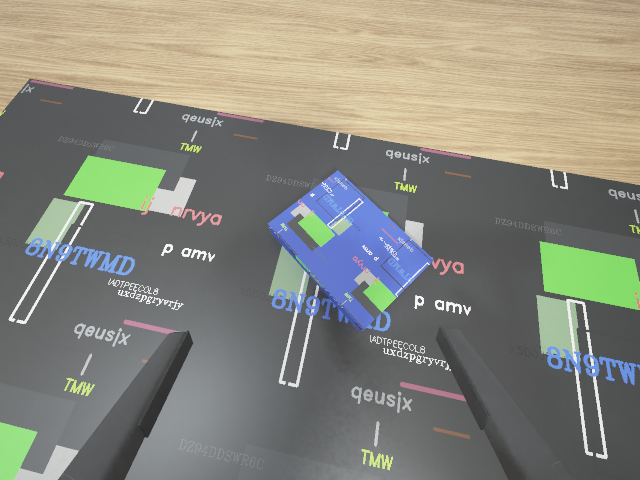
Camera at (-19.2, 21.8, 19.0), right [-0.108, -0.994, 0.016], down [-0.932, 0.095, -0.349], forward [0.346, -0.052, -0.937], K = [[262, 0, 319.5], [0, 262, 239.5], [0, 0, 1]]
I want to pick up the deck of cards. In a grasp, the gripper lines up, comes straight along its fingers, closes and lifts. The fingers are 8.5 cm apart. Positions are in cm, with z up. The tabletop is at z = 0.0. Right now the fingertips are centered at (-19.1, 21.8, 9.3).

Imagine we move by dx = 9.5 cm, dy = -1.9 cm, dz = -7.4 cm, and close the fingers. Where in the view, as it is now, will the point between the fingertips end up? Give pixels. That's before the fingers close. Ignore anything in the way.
(328, 196)

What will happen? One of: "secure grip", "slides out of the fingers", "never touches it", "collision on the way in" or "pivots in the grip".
slides out of the fingers

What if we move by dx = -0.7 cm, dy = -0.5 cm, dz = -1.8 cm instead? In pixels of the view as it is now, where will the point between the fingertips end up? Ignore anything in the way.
(329, 353)

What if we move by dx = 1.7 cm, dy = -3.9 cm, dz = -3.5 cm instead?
(388, 291)
